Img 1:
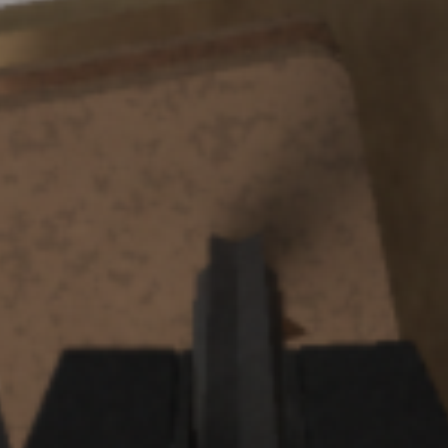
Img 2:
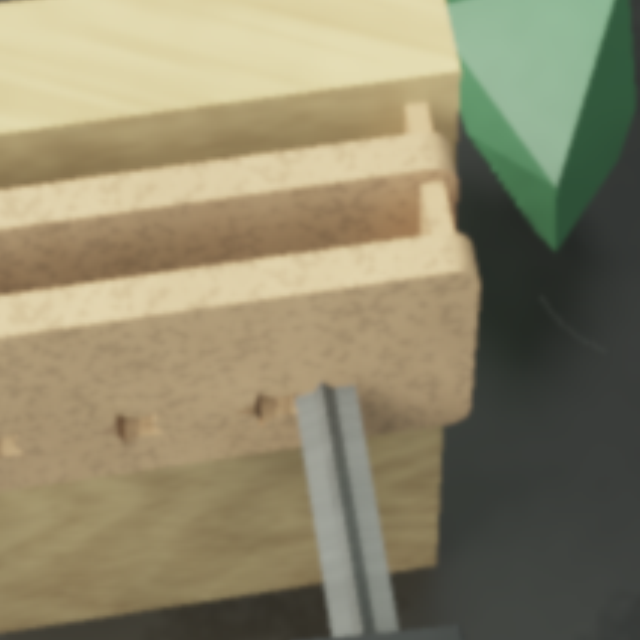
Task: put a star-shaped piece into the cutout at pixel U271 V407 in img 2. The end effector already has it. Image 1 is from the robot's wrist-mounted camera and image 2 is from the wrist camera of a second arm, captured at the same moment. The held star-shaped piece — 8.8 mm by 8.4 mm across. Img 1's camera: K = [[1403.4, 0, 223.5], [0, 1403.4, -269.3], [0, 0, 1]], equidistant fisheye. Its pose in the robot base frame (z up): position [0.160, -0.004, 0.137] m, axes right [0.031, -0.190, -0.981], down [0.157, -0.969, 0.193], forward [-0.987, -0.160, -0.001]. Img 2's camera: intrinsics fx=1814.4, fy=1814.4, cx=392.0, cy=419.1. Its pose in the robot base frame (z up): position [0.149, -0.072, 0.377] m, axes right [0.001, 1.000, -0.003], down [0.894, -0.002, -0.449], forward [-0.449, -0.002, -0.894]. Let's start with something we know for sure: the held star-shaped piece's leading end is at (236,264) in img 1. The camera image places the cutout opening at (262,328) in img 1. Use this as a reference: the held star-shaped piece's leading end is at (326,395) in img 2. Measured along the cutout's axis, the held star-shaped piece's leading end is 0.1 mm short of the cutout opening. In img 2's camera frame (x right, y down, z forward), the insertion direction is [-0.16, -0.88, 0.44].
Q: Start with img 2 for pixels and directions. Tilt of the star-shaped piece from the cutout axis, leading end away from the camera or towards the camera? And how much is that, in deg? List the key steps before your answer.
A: If it were straight, the star-shaped piece would be seen about 63° from end-on
It's seen about 63° from end-on
Its rear end leans 63 - 63 = 0°
So: 0°
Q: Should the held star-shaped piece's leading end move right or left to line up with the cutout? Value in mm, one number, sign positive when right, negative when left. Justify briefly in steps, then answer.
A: Leading end at (326,395), cutout at (271,407)
Gap along the axis ≈ 0.1 mm
Pushed straight in, it lands at (326,394)
Its miss has a component of 56.7 px right
Scale that way ≈ 6.97 px/mm
Offset = 56.7 / 6.97 = 8.1 mm
So: -8.1
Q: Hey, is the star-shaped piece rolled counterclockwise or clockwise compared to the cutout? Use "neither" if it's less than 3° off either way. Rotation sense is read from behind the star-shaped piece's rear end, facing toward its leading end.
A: clockwise
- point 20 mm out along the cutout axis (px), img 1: (268,411)
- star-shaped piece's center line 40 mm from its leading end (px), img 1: (240,443)
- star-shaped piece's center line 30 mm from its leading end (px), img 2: (359,588)
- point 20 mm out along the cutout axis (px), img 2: (290,534)
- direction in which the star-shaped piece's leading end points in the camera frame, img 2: [-0.16, -0.88, 0.44]
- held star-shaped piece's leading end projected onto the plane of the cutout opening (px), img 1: (236,263)
